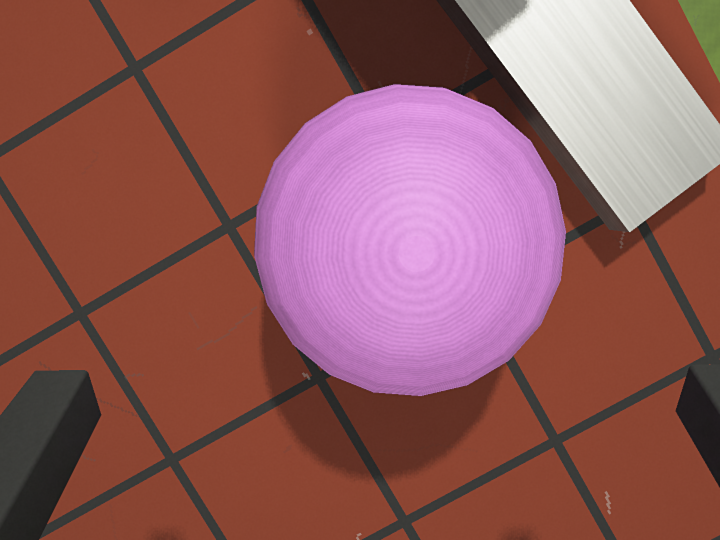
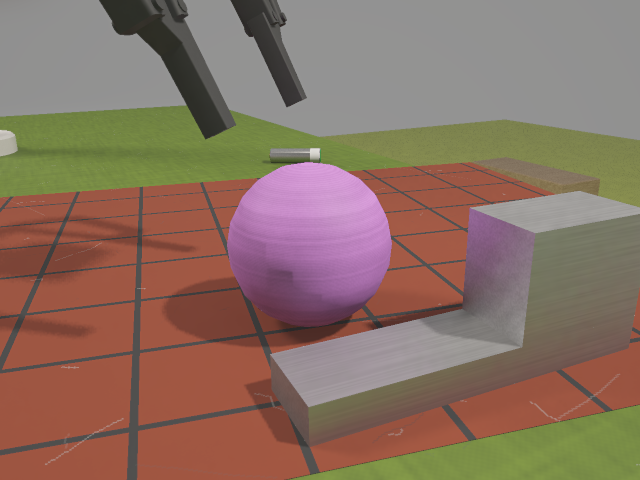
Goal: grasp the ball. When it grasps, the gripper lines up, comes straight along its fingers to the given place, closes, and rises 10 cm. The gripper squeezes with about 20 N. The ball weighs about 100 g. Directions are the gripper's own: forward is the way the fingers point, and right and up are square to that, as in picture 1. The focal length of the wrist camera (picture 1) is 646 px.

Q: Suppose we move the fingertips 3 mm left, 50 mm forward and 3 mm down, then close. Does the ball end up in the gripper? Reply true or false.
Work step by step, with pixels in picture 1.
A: Open fingertips: [168, 252] and [570, 247]
Their height above the table: 41 mm
Way in: clear.
The fingers overlap it by 28 mm from their tips.
Width at the pads: 66 mm
Once gripped, the pads press on it about 10° from head-on.
Weight: about 100 g
Center of mass: [406, 241]
The pads can hold that.
Answer: true

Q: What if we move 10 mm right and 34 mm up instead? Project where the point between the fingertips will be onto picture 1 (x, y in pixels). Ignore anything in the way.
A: [470, 184]

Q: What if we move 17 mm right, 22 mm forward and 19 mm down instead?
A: [472, 388]
